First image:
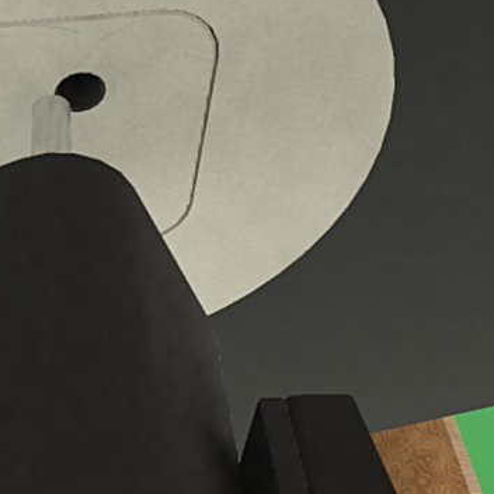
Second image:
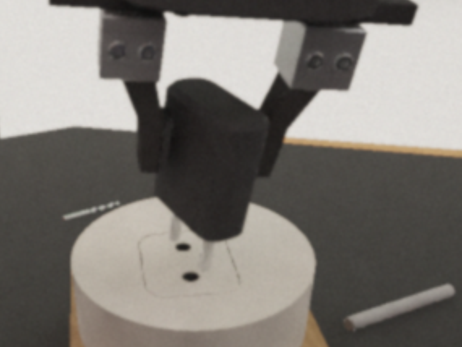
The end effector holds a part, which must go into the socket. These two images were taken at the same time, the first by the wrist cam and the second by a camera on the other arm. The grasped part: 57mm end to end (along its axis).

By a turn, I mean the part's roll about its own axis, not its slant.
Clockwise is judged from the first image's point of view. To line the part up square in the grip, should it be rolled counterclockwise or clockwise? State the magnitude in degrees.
25° clockwise
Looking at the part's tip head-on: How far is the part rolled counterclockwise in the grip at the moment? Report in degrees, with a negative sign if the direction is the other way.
-25
